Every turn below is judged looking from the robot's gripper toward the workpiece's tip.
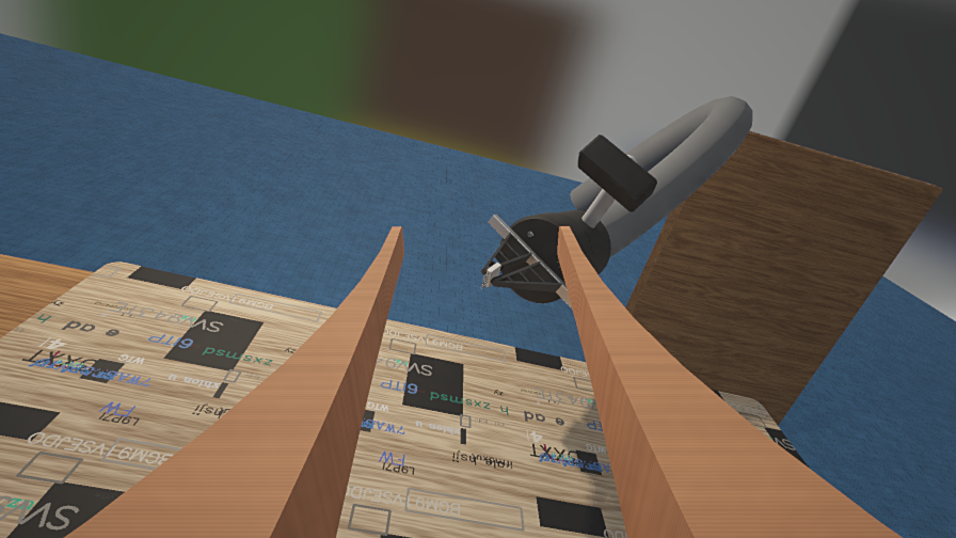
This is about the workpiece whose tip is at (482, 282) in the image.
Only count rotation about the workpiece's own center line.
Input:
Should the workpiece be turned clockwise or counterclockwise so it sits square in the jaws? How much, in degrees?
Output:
counterclockwise, 18°

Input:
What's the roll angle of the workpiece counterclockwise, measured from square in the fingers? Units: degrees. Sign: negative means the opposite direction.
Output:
-18
